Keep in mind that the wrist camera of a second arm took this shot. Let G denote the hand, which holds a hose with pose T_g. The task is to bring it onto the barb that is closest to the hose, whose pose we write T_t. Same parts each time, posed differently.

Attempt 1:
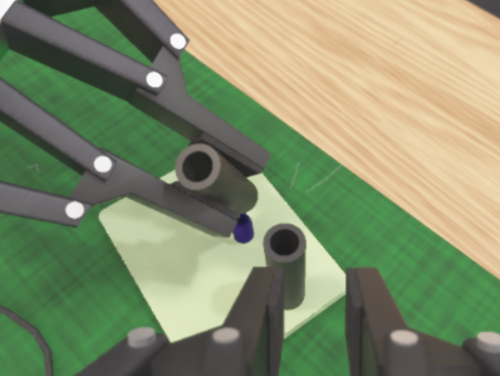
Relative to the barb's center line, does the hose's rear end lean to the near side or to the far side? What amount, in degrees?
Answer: Near side, 18 deg
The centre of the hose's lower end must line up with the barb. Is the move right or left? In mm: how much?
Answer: Left, 2.1 mm
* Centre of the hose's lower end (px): [241, 196]
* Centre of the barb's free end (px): [240, 219]
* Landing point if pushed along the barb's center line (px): [244, 211]

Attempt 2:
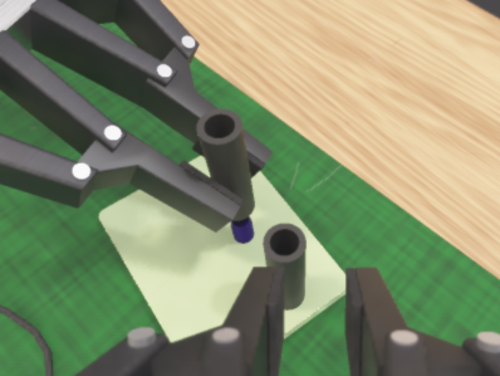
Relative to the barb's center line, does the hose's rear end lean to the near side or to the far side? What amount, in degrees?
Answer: 0 deg
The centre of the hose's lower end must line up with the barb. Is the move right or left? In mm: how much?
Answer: 0.0 mm
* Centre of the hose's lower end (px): [237, 205]
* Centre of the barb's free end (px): [240, 219]
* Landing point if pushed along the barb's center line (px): [240, 219]

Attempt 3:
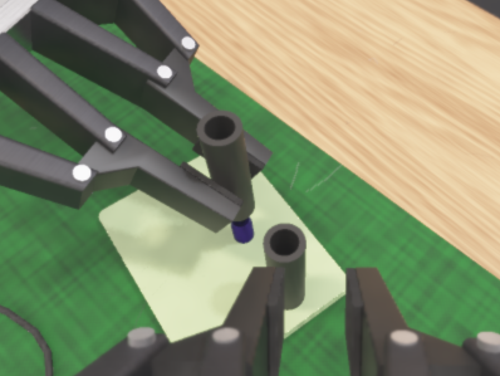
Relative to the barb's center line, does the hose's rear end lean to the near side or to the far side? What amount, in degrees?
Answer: 0 deg
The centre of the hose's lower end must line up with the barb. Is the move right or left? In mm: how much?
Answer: 0.0 mm
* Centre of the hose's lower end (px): [237, 206]
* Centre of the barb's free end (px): [240, 219]
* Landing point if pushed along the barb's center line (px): [240, 219]

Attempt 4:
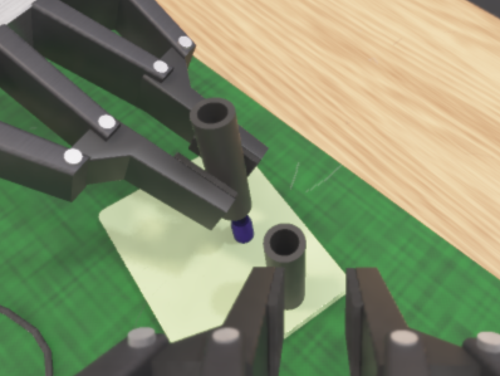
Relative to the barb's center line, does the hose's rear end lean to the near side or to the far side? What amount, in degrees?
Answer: Far side, 7 deg
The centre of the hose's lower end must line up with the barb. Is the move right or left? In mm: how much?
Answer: Right, 1.3 mm
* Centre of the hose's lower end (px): [234, 206]
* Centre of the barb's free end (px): [240, 219]
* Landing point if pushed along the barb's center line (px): [238, 223]
